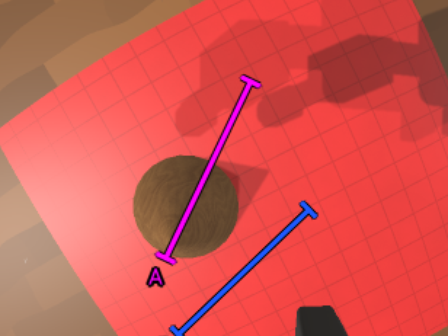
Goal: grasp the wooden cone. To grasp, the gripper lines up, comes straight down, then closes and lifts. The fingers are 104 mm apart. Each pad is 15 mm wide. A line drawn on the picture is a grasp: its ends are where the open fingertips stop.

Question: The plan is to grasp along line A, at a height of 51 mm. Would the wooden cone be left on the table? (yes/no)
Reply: no
